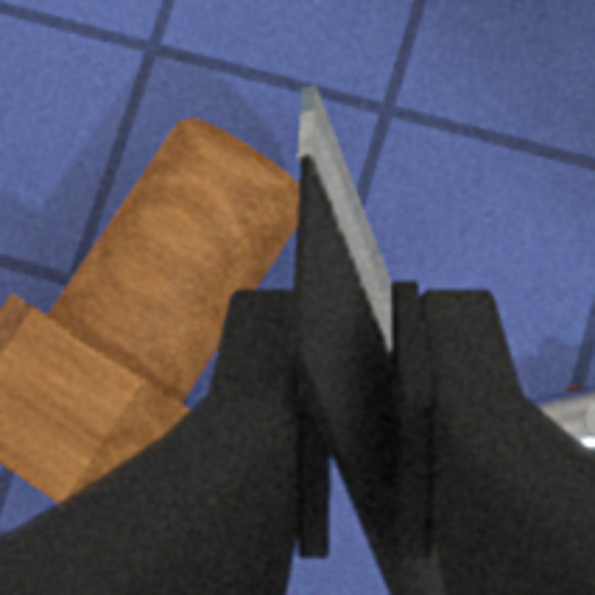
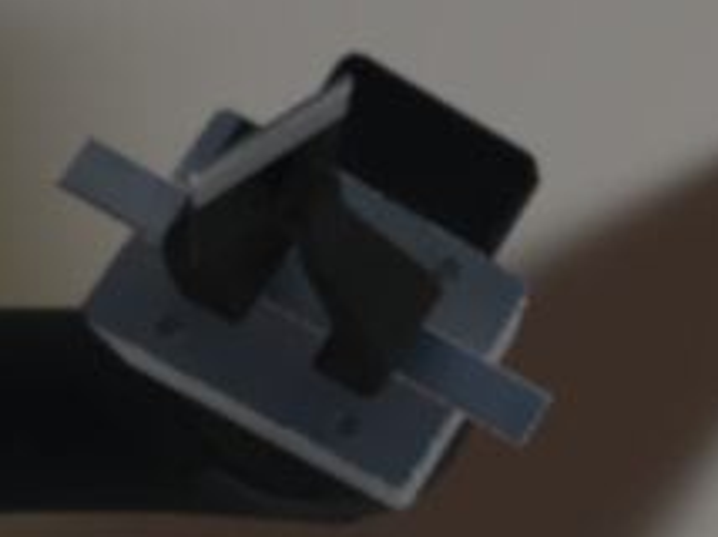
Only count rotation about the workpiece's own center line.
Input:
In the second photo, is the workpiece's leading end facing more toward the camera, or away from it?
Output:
toward
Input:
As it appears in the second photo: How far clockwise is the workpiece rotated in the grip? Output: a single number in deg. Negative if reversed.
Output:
+19
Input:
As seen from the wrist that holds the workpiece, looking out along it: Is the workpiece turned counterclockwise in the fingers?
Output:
yes
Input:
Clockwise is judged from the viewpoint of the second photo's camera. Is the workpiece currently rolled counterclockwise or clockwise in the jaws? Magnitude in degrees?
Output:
19° clockwise
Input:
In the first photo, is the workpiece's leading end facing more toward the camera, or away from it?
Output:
away
